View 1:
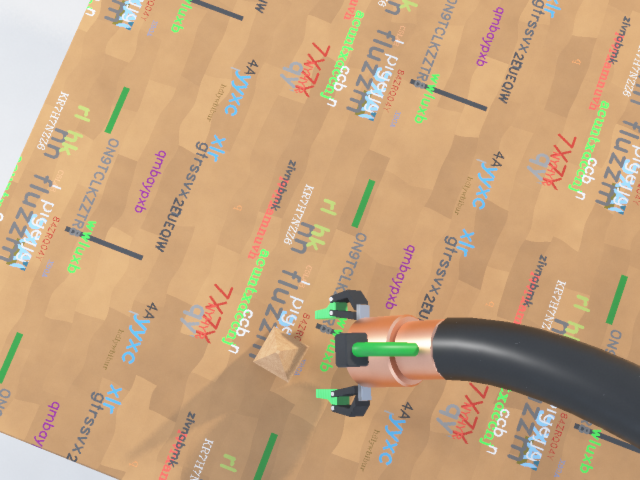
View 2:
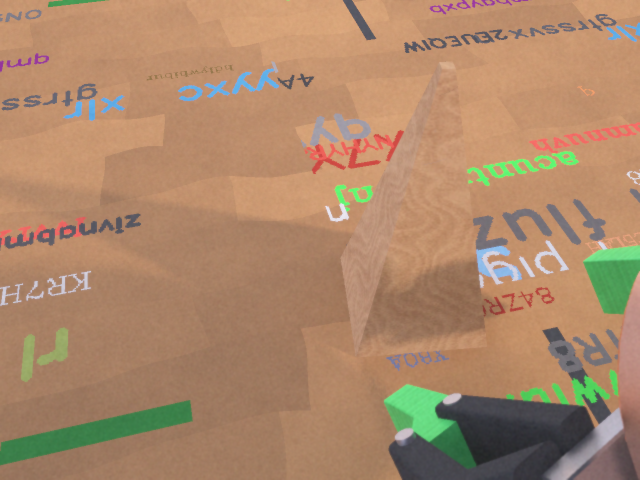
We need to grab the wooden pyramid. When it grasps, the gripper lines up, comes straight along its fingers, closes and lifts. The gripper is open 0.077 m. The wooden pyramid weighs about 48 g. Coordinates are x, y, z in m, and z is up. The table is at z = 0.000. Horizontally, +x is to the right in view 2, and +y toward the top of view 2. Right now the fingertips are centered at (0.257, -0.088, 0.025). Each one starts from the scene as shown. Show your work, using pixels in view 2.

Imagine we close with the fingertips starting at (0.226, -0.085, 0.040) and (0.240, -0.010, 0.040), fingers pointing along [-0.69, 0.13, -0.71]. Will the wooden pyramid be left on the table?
Open fingertips: (420, 310) and (435, 148)
Their height above the table: 0.040 m
Way in: clear.
The fingers overlap it by 0.023 m from their tips.
Width at the pads: 0.033 m
Once gripped, the pads press on it about 15° from head-on.
Weight: about 48 g
Center of mass: (417, 251)
The pads can hold that.
Answer: No

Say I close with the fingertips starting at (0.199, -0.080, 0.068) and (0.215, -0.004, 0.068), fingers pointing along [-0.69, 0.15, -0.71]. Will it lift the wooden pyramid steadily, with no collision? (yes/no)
Open fingertips: (326, 231) and (371, 77)
Their height above the table: 0.068 m
Way in: clear.
The fingers overlap it by 0.042 m from their tips.
Width at the pads: 0.015 m
Once gripped, the pads press on it about 20° from head-on.
Weight: about 48 g
Center of mass: (417, 251)
The pads can hold that.
Answer: yes
